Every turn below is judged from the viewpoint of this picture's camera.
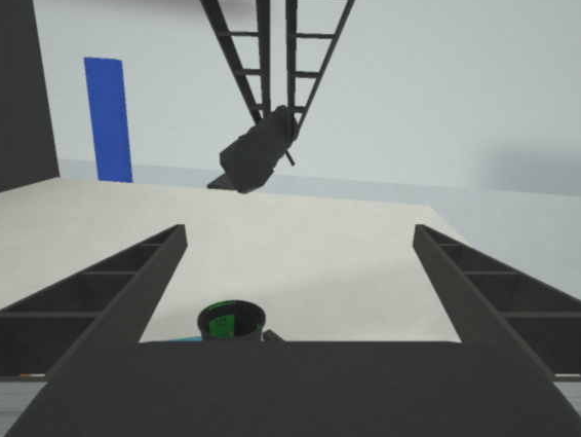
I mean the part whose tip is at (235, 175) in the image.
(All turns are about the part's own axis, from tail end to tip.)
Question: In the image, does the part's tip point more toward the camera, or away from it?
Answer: toward

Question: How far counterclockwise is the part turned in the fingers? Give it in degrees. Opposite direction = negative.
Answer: 30.2
